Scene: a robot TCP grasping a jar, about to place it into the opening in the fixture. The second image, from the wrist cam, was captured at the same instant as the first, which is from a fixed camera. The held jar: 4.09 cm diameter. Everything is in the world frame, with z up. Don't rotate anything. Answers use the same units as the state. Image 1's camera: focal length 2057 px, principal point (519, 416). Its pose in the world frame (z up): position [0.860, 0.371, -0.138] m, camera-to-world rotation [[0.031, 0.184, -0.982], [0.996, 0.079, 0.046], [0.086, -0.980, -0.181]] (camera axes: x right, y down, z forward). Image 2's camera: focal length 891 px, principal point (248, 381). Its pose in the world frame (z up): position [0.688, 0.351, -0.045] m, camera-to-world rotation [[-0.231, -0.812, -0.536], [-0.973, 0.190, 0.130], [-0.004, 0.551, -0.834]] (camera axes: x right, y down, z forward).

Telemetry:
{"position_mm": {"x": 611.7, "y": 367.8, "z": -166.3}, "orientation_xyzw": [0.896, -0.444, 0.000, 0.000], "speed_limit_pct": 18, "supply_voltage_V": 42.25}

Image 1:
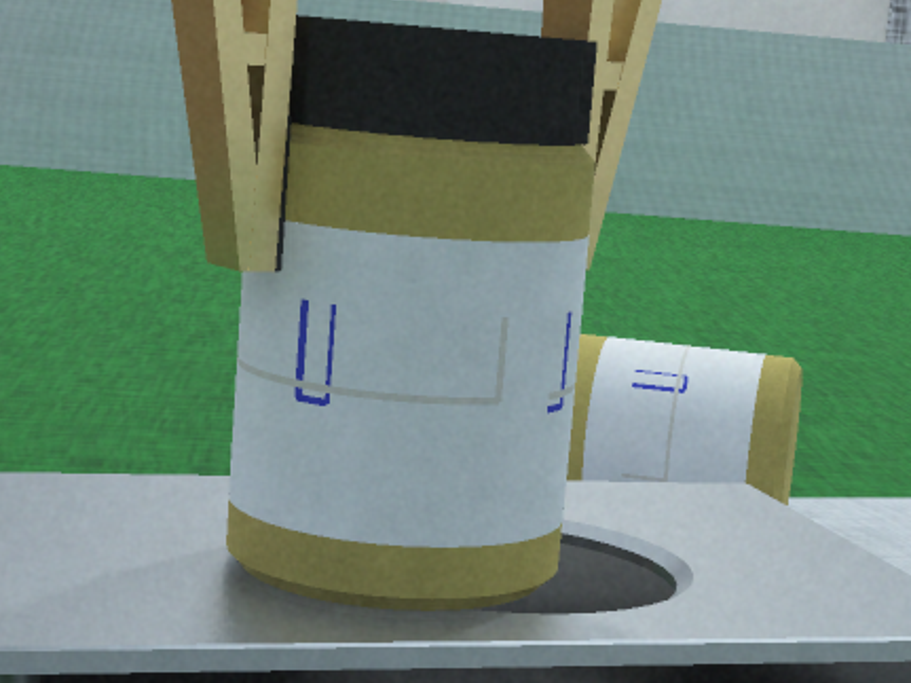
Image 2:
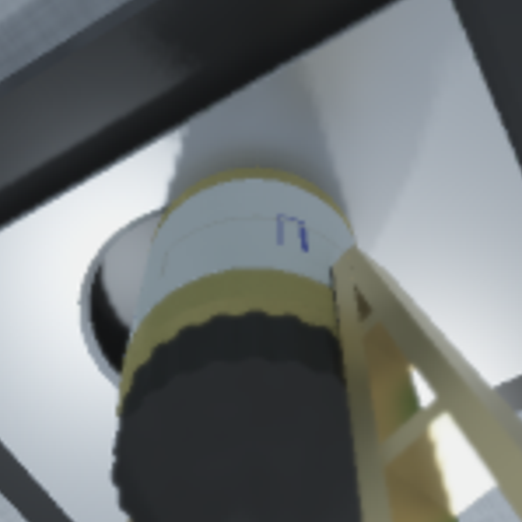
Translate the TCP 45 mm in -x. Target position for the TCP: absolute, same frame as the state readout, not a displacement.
{"x": 566.7, "y": 367.8, "z": -166.3}
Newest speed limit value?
18%
